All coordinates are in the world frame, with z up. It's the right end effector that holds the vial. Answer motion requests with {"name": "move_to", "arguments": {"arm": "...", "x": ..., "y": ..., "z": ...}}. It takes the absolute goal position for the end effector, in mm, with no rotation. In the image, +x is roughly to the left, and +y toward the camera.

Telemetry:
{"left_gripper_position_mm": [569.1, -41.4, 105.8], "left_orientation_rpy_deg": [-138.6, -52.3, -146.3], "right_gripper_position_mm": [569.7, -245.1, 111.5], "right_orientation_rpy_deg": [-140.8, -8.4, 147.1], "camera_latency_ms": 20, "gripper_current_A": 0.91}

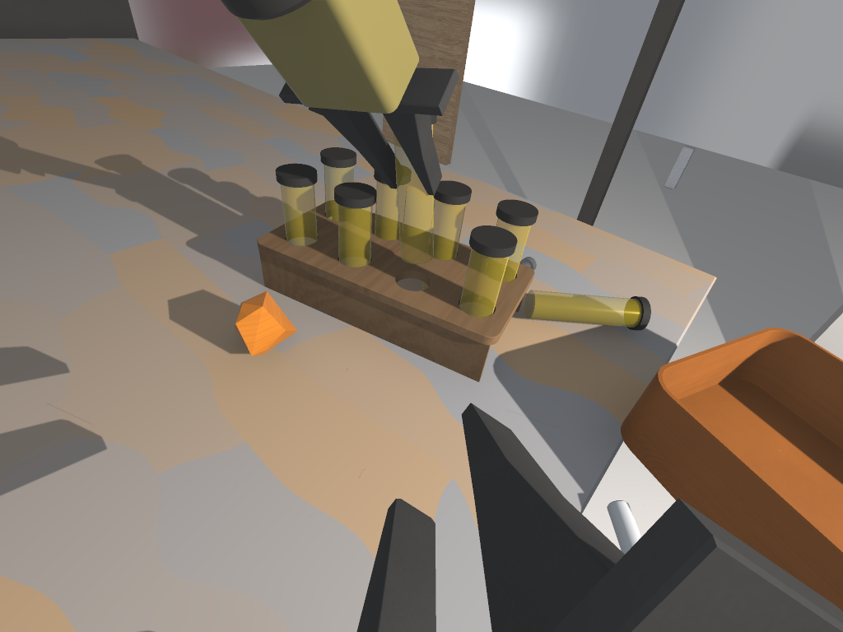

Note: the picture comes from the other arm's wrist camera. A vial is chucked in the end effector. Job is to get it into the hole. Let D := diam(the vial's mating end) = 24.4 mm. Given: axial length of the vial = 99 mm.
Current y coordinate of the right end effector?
-245.1
